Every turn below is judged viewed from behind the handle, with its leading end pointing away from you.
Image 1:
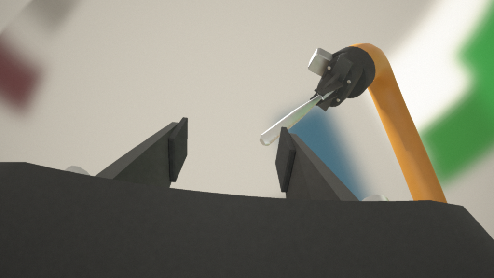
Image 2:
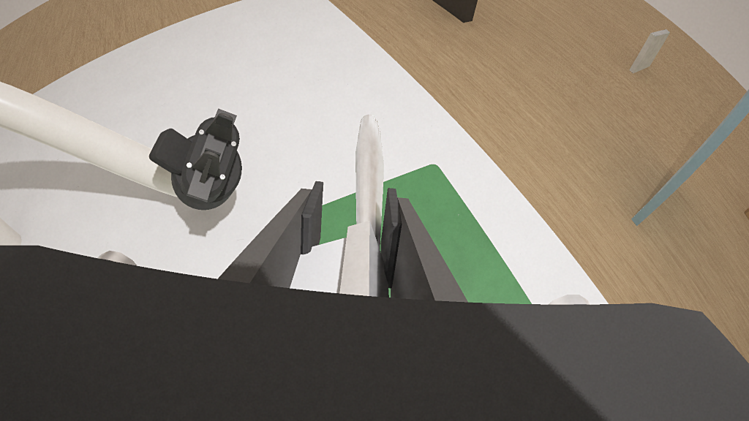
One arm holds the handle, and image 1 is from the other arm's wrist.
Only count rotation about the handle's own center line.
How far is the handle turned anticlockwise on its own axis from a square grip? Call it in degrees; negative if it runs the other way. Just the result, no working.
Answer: 23

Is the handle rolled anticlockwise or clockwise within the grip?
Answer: Anticlockwise
